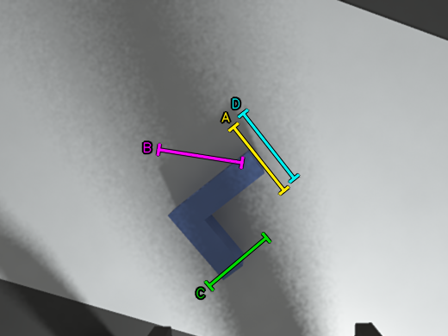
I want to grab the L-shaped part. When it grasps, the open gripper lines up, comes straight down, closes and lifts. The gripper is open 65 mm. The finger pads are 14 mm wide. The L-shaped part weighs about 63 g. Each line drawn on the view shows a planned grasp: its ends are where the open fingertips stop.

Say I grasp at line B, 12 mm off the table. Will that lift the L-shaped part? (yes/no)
no
